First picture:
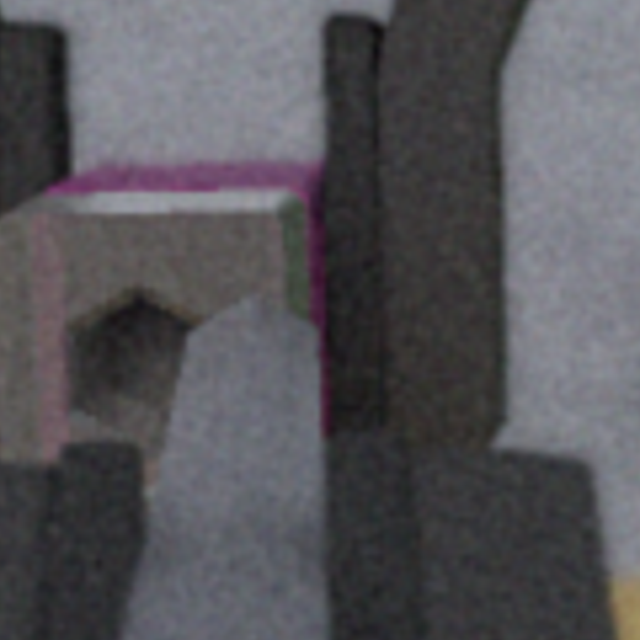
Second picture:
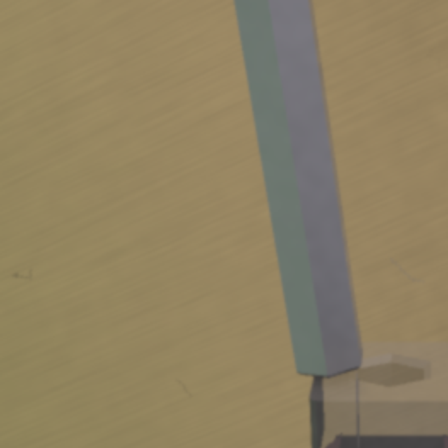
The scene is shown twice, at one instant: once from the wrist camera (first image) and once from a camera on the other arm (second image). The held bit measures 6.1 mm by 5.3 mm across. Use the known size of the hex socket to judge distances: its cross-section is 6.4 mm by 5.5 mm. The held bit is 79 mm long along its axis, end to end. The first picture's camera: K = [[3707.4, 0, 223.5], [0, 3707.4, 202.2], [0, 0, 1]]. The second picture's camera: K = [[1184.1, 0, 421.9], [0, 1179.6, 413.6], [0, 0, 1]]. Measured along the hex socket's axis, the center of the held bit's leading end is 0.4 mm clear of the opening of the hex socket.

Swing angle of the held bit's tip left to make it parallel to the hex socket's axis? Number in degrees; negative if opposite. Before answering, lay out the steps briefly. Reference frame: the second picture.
Tip at (330, 366)
20 mm back along its center line: (292, 120)
If it were straight, that would be at (322, 118)
The difference has a component of 30.3 px left
At about 13.37 px/mm, that's 30.3 / 13.37 = 2.3 mm
Its back end leans asin(2.3 / 20) = 7° that way, so its tip points right
=> 7

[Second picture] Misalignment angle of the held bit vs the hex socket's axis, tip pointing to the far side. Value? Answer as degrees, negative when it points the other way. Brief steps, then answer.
If it were straight, the held bit would be seen about 69° from end-on
It's seen about 70° from end-on
Its back end leans 70 - 69 = 1° to the far side, so its tip points to the near side
=> -1

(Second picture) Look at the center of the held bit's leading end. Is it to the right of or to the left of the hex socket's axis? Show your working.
Tip at (330, 366), hex socket at (390, 369)
Gap along the axis ≈ 0.4 mm
Pushed straight in, it lands at (331, 370)
Its miss has a component of 59.3 px left
Scale that way ≈ 12.2 px/mm
Offset = 59.3 / 12.2 = 4.9 mm
=> left

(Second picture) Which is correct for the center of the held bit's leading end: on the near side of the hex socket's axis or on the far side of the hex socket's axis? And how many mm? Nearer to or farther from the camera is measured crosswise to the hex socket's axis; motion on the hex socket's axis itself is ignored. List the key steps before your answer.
The second picture: tip at (330, 366), hex socket at (390, 369)
The first picture: tip at (254, 365), hex socket at (140, 373)
Let g be the gap along the axis, d the offset away from the second picture's camera, and s the offset to the right in the second picture
s ≈ -4.9 mm
In the second picture it looks 0.3 mm out along the axis: 0.93 g + 0.36 d + 0.01 s = 0.3
In the first picture it looks 3.1 mm across the axis (down is positive): 0.77 d - 0.64 s = 3.1
Solving: g = 0.4 mm, d = 0.0 mm
=> 0.0 mm
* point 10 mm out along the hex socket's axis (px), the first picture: (99, 412)
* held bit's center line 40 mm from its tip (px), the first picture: (238, 559)
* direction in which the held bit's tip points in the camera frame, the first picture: [0.02, -0.10, 0.99]
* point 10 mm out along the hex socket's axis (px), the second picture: (388, 251)
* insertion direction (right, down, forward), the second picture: [0.00, 0.92, 0.40]
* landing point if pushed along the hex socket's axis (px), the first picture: (256, 364)
